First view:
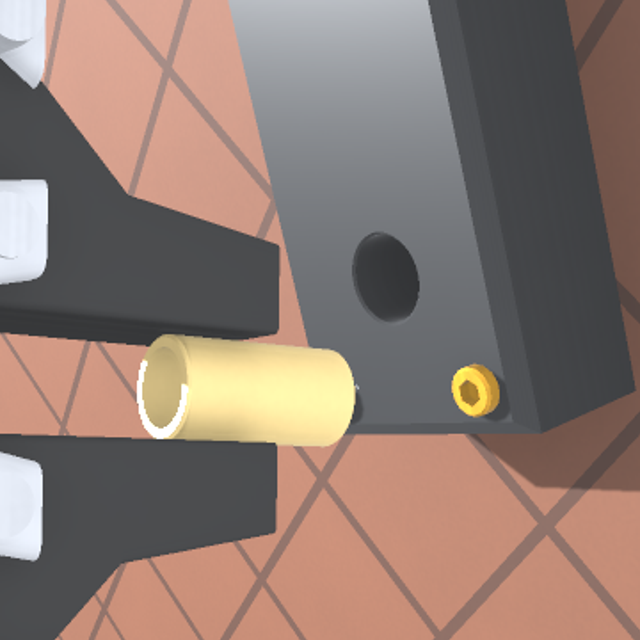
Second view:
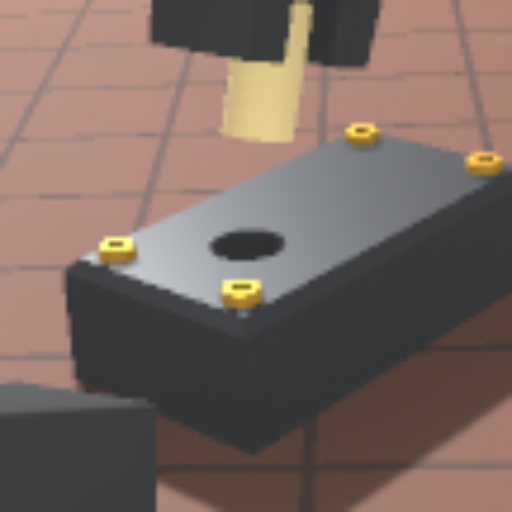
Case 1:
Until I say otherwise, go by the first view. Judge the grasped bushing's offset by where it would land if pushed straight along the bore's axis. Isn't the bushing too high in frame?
No

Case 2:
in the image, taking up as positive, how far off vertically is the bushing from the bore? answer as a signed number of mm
-9.6 mm

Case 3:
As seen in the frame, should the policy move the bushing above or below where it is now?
Above

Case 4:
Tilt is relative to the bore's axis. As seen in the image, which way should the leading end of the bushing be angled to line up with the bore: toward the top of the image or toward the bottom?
top

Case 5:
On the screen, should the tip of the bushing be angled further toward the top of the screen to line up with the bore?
Yes

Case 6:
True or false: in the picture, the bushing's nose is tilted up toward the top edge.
False

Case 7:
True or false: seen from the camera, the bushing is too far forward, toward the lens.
True

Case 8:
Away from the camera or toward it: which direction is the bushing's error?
Toward the camera.
